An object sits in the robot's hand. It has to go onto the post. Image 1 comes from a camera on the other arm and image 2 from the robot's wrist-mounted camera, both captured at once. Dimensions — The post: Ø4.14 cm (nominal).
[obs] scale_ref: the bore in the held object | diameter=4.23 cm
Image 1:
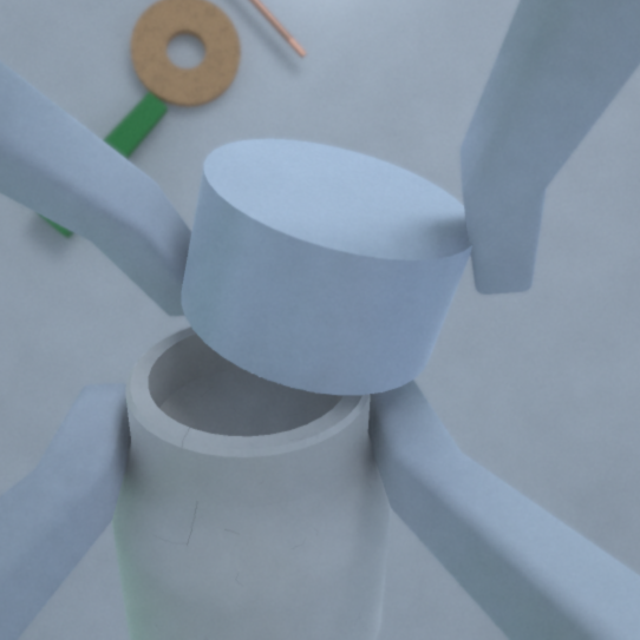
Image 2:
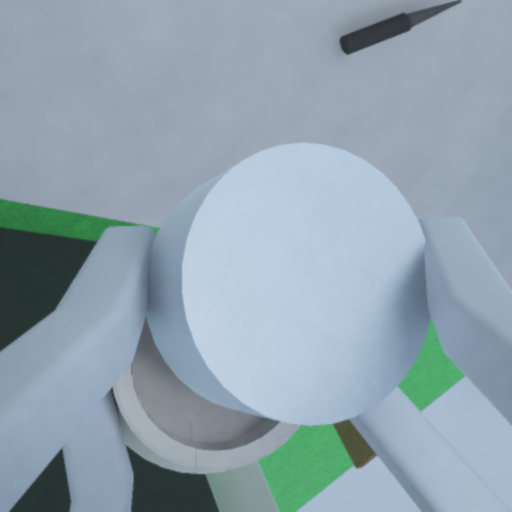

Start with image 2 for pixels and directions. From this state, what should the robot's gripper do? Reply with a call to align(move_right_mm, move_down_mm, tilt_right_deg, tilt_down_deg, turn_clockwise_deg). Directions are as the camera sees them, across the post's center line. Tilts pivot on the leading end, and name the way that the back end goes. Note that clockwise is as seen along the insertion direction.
align(-6.9, 13.4, -13, 1, 0)
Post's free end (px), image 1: [248, 373]
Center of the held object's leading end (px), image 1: [307, 315]
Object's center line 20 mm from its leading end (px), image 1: [335, 215]
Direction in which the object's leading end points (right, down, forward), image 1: [-0.22, 0.84, 0.49]
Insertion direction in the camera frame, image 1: [0.00, 0.89, 0.46]
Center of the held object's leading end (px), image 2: [261, 287]
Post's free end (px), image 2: [220, 358]
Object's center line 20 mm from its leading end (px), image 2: [306, 280]
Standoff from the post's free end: 5.2 mm
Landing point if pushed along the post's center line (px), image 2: [257, 288]
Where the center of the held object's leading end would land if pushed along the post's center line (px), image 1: [306, 339]
